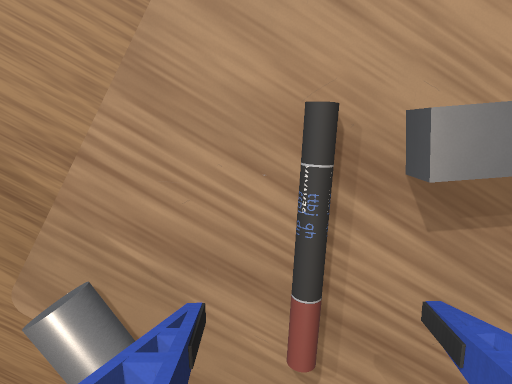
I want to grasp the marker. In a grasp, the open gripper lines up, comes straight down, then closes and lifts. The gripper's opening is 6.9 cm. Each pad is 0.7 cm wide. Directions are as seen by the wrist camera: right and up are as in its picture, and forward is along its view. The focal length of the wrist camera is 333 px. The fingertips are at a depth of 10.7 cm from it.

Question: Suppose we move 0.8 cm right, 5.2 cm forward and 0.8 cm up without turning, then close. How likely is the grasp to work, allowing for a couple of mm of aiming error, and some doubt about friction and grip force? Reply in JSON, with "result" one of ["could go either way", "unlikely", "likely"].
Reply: {"result": "unlikely"}

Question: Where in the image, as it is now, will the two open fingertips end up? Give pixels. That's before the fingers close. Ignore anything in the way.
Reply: (238, 256) and (383, 255)

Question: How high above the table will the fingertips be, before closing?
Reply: 2.2 cm

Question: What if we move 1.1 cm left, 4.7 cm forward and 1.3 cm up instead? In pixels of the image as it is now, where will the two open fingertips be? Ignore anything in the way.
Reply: (197, 247) and (347, 245)

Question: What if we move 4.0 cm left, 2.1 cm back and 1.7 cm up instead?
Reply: (37, 275) and (304, 272)

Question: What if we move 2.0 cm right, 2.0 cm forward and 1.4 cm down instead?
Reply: (265, 330) and (447, 329)

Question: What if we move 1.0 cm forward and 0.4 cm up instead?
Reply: (210, 290) and (406, 289)

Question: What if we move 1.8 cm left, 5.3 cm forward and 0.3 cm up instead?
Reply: (185, 265) and (328, 264)

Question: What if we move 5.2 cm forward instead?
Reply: (222, 273) and (366, 271)
